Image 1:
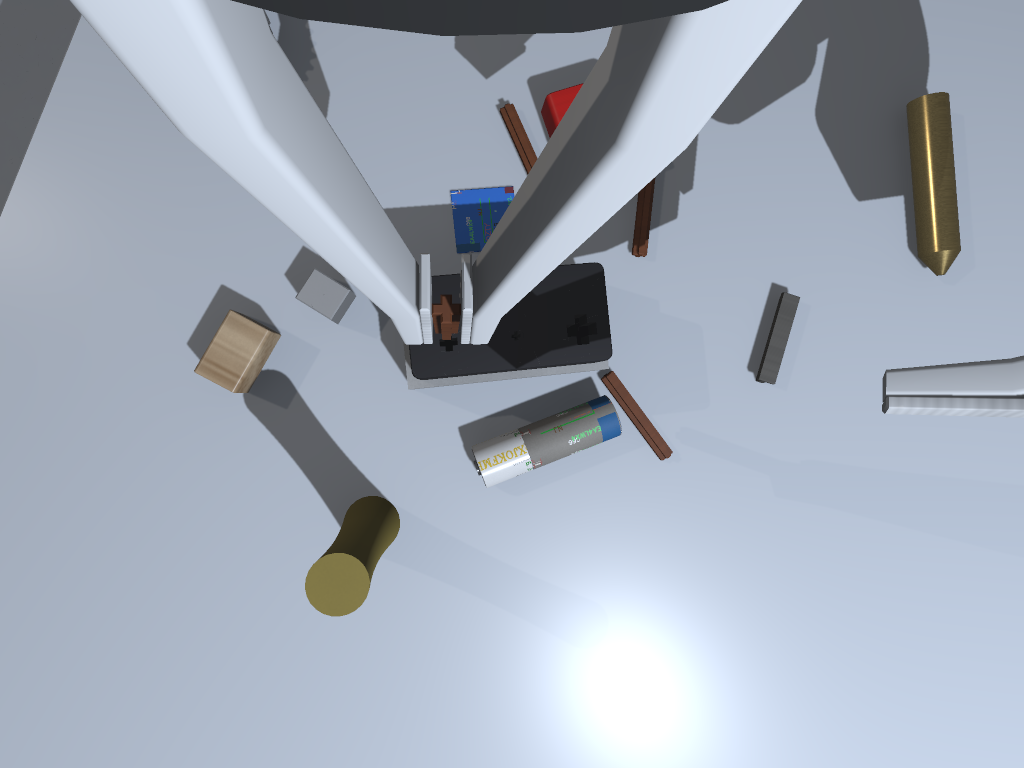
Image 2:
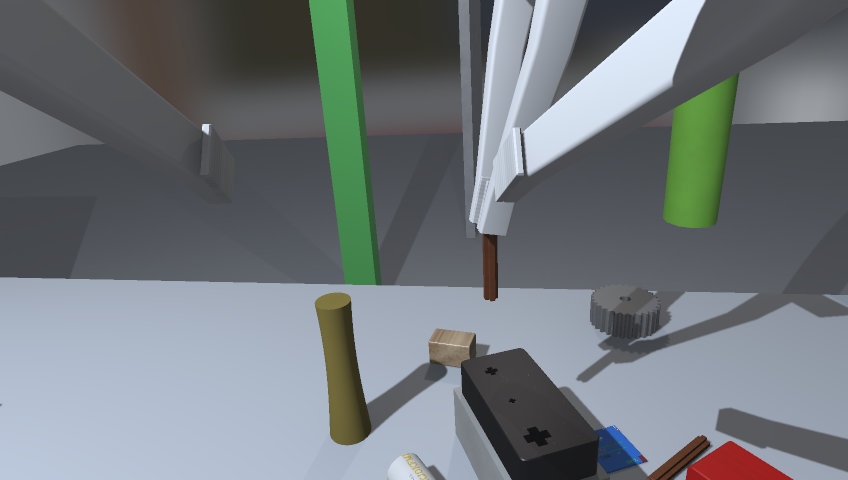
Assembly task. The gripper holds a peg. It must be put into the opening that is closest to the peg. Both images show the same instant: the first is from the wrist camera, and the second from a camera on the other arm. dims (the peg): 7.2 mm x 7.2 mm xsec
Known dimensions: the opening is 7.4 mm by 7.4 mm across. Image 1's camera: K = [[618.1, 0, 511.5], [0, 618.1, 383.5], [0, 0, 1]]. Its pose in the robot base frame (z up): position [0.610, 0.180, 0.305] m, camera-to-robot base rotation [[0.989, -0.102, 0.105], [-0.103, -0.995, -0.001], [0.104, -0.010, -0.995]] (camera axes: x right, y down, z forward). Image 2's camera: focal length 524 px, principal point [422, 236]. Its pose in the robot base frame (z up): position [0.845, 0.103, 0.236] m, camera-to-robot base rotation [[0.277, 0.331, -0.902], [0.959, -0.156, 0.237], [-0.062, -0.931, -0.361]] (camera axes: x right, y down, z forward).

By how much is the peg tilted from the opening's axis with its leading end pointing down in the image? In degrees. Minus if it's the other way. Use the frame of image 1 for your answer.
0

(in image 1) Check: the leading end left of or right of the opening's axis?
Left

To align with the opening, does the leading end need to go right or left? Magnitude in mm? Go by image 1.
0.8 mm right

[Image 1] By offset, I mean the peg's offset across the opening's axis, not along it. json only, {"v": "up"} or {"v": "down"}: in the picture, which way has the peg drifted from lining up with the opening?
{"v": "up"}

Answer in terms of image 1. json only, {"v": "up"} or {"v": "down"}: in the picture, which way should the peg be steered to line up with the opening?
{"v": "down"}

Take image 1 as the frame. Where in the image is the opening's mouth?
[448, 342]

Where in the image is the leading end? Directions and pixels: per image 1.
[446, 329]

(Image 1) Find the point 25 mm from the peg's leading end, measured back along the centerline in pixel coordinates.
[446, 320]

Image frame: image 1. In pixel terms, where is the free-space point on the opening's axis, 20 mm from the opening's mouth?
[448, 338]

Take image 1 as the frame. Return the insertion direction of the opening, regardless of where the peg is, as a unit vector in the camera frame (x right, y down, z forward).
[-0.10, 0.01, 0.99]

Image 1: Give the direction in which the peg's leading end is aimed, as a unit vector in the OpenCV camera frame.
[-0.10, 0.01, 0.99]

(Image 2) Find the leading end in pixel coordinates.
[490, 298]

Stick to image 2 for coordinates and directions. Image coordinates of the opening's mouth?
[491, 371]

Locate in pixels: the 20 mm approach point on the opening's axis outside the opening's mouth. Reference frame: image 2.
[490, 340]

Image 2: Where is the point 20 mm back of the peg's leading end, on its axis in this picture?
[490, 264]

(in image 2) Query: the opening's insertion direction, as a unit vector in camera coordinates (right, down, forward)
[0.06, 0.93, 0.36]

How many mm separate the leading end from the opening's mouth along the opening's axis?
45.8 mm

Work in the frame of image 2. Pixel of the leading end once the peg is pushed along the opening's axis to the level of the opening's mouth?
[492, 370]

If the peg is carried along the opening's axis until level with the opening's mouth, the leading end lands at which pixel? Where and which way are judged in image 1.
[446, 340]

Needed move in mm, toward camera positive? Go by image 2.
1.0 mm
